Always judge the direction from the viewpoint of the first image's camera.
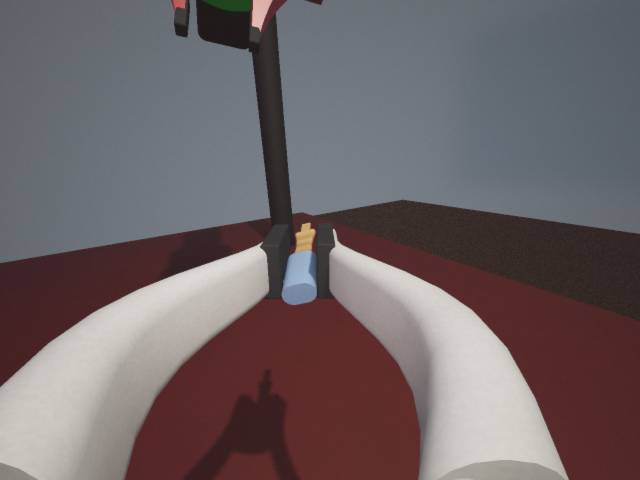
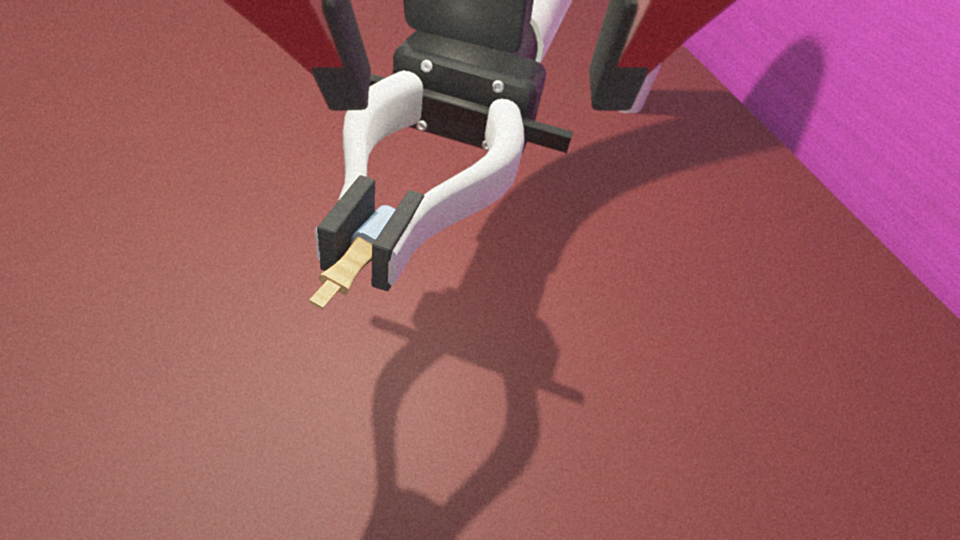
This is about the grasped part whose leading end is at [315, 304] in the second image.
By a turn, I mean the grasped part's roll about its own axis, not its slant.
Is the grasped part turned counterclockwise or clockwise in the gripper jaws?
Counterclockwise
